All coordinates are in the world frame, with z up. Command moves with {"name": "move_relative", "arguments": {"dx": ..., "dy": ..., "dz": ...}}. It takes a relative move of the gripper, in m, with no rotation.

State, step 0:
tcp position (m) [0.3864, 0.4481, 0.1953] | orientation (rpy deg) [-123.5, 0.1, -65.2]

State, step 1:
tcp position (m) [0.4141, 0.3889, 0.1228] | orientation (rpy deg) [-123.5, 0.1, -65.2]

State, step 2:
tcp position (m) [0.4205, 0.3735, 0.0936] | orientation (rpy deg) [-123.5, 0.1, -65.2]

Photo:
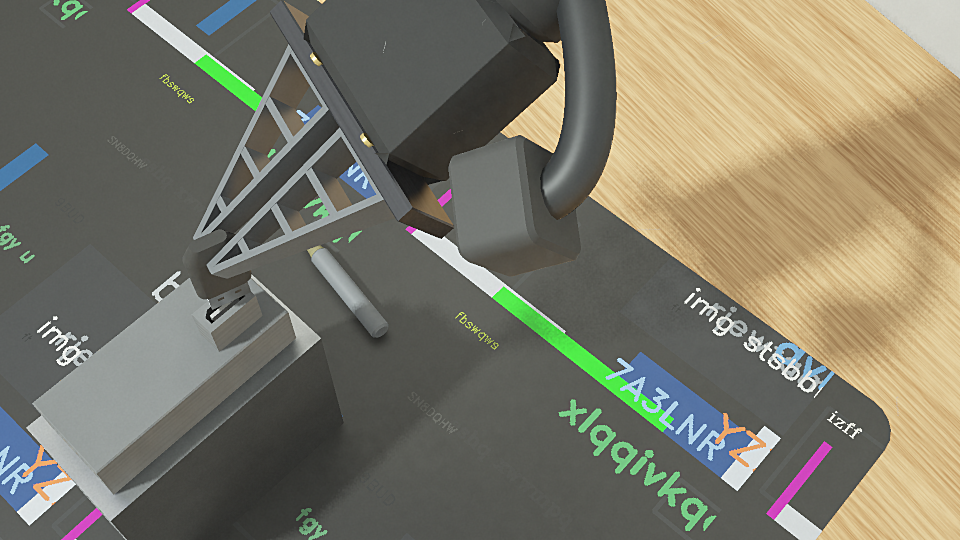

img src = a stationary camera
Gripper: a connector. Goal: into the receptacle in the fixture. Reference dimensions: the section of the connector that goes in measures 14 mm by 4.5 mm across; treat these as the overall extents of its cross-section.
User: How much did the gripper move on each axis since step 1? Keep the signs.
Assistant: [0.0064, -0.0154, -0.0292]
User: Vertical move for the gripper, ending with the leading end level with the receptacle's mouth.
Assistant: {"name": "move_relative", "arguments": {"dx": 0.0000, "dy": 0.0000, "dz": -0.0015}}
